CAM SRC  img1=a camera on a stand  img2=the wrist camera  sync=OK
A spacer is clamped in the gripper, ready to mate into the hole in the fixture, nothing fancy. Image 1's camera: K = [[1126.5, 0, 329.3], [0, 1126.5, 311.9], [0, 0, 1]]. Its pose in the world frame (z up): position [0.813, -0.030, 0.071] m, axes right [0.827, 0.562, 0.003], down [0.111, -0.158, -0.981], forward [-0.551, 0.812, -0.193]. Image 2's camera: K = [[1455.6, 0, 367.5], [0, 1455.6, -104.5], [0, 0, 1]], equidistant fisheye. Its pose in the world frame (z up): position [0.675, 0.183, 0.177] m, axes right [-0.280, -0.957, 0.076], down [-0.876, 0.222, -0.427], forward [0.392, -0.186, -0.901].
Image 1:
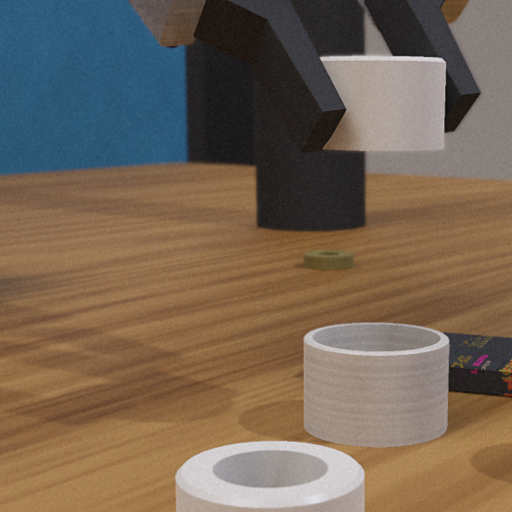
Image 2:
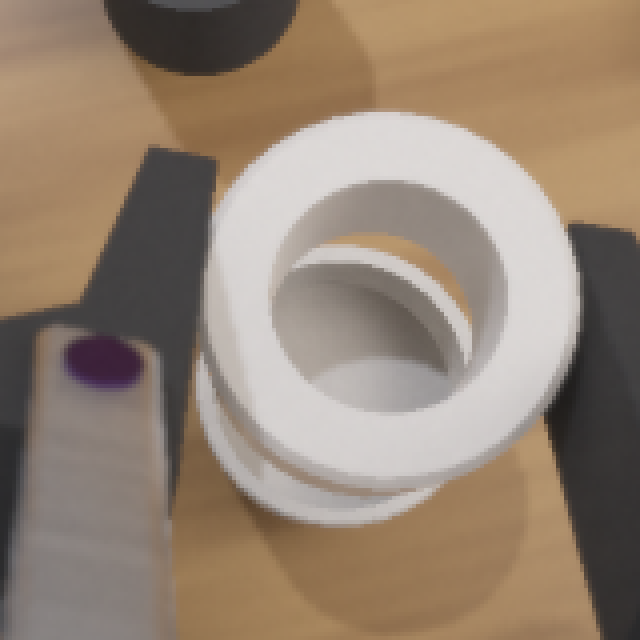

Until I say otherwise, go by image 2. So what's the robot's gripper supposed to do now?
It's lined up and straight, so guide it straight in.
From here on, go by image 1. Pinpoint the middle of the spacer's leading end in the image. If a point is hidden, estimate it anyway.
(378, 147)
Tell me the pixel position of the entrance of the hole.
(376, 337)
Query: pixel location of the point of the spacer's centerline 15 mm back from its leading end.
(379, 73)
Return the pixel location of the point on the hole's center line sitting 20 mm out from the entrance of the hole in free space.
(377, 244)
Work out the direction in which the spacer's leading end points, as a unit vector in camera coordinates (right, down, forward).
[-0.01, 0.98, 0.19]
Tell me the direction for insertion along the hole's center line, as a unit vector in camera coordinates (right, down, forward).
[0.00, 0.98, 0.19]
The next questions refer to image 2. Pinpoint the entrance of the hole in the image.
(341, 384)
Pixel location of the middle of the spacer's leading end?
(370, 332)
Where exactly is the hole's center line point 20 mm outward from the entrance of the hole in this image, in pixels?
(353, 361)
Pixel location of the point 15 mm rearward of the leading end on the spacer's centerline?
(385, 302)
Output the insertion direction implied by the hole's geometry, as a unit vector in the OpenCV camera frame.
[-0.08, 0.43, 0.90]
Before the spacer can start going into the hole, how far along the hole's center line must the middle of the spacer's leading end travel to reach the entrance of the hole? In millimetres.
40.1 mm
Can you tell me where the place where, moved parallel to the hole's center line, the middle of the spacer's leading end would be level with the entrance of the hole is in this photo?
(341, 384)
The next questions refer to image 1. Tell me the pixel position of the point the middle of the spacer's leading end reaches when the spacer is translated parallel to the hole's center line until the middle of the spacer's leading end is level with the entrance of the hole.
(375, 337)
